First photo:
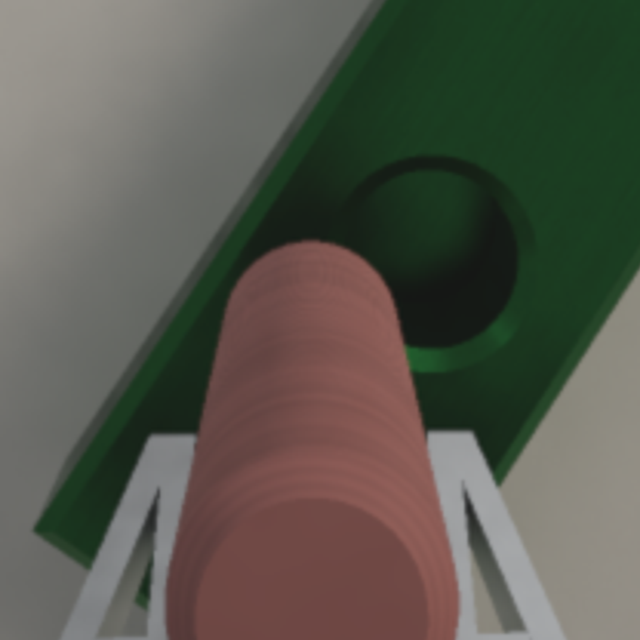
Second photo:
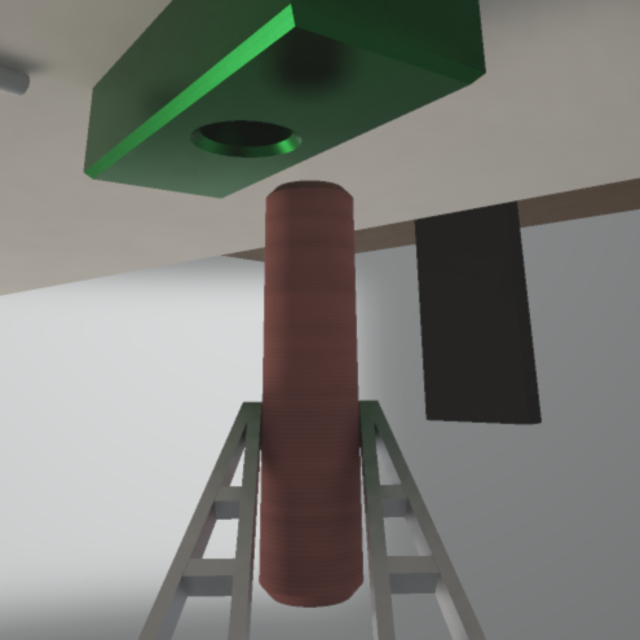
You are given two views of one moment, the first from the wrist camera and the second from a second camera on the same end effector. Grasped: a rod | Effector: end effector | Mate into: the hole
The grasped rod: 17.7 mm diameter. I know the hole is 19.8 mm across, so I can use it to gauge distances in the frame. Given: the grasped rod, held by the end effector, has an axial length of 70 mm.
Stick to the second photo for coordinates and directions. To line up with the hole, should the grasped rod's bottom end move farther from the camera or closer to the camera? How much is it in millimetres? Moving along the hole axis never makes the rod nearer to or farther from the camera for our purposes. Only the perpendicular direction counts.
4.5 mm farther
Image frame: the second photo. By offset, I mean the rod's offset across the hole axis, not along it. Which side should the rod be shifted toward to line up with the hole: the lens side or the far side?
the far side
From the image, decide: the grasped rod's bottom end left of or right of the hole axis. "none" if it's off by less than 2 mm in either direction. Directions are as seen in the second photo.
right
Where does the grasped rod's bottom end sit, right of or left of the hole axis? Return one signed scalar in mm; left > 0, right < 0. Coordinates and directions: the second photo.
-13.3
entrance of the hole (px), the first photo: x=432, y=263
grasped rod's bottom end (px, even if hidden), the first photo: x=310, y=325
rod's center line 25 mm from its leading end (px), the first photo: x=311, y=395
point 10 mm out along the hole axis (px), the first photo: x=439, y=282
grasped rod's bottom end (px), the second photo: x=309, y=189
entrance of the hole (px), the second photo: x=246, y=140
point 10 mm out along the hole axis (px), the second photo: x=244, y=185
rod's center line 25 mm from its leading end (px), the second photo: x=310, y=316
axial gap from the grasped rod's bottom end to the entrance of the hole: 11.9 mm
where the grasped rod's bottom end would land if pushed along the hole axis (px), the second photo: x=309, y=134
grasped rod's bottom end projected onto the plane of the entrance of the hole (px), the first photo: x=310, y=299
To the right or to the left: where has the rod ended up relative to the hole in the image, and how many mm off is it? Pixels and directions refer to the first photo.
To the left, 13.4 mm
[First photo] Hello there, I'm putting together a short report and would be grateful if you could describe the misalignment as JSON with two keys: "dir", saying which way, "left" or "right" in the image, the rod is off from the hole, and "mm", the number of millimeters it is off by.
{"dir": "left", "mm": 13.4}
